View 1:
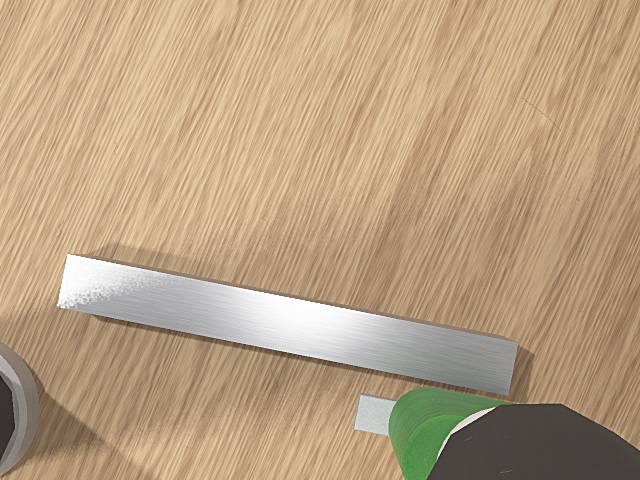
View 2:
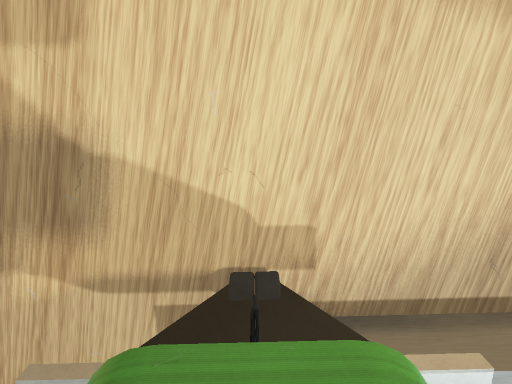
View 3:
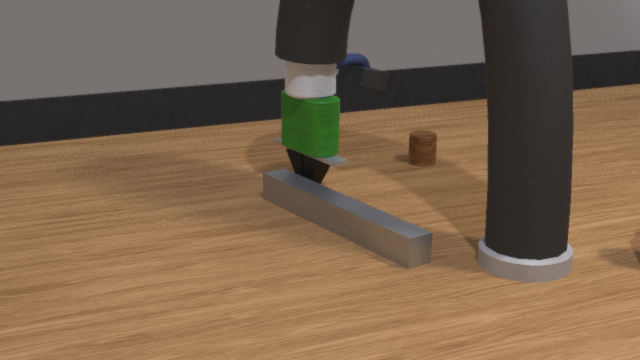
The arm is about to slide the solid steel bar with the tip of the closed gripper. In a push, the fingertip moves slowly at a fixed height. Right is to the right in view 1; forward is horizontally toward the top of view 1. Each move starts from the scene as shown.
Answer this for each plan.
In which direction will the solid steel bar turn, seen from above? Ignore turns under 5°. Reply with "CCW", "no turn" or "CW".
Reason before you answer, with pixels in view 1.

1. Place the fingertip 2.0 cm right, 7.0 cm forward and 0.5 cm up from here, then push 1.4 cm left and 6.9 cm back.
Center of mass: [288, 321]
Path: [485, 288] to [462, 410]
Looking along the push, its line passes 10.6 cm left of the center of mass.
Pushing on the left turns it clockwise.
Answer: CW

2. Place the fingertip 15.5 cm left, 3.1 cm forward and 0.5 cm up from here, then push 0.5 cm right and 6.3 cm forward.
Center of mass: [288, 321]
Path: [177, 357] to [185, 246]
Looking along the push, its line passes 6.2 cm left of the center of mass.
Pushing on the left turns it clockwise.
Answer: CW

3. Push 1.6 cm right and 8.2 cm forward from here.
Center of mass: [288, 321]
Path: [449, 410] to [477, 267]
Looking along the push, its line passes 10.0 cm right of the center of mass.
Pushing on the right turns it counterclockwise.
Answer: CCW

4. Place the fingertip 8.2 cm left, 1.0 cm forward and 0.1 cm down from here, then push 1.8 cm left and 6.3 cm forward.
Center of mass: [288, 321]
Path: [306, 392] to [274, 282]
Looking along the push, its line passes 0.2 cm left of the center of mass.
That leaves almost no lever to turn it.
Answer: no turn

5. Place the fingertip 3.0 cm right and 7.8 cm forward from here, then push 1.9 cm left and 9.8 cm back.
Center of mass: [288, 321]
Path: [501, 274] to [469, 445]
Looking along the push, its line passes 11.5 cm left of the center of mass.
Pushing on the left turns it clockwise.
Answer: CW
